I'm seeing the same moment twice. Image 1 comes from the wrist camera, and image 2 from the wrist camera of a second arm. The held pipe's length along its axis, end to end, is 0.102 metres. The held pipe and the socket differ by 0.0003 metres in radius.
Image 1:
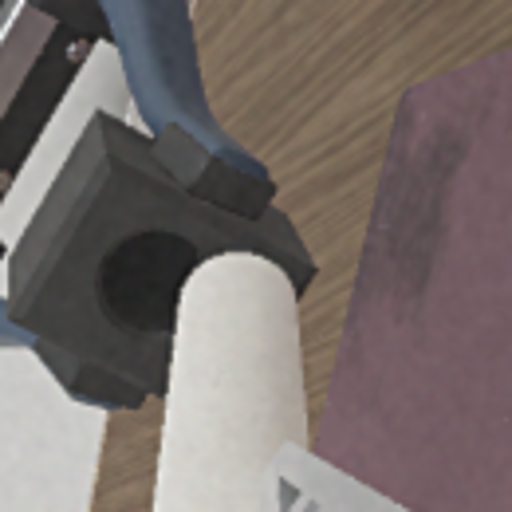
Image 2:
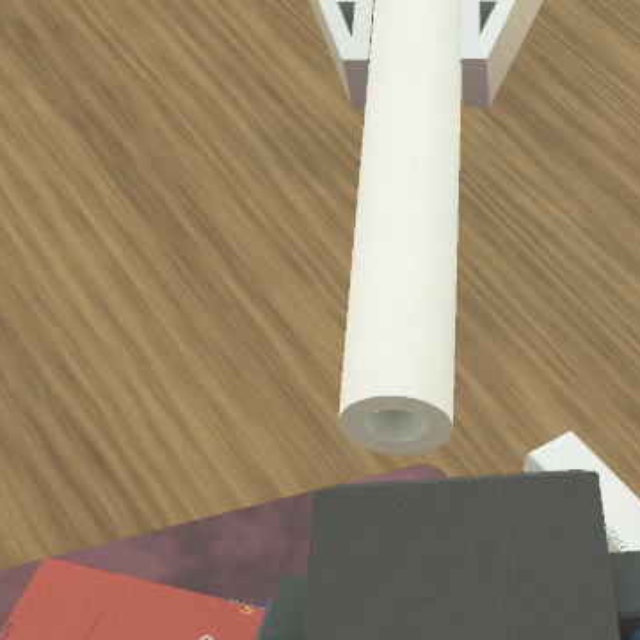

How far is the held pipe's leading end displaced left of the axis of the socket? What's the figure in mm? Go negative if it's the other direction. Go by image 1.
-11
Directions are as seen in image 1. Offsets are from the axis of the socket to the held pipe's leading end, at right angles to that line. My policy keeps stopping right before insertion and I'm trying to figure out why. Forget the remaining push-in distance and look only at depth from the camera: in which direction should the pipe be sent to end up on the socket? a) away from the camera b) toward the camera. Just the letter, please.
a
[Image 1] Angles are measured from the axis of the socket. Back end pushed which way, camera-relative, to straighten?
Away from the camera.
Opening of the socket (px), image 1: [156, 284]
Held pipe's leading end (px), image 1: [238, 308]
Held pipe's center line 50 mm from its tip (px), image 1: [235, 439]
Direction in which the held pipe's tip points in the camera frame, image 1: [-0.04, -0.48, 0.88]
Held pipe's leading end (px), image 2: [396, 426]
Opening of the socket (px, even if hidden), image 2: [457, 548]
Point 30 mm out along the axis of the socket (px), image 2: [452, 379]
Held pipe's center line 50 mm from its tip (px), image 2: [409, 185]
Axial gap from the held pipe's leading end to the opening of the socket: 27 mm
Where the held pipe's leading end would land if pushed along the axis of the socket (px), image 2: [394, 576]
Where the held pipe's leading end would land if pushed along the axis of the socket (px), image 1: [218, 256]
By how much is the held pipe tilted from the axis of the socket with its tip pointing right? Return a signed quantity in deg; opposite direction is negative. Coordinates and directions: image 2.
-2
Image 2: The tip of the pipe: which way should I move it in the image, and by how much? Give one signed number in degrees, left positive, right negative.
-2°
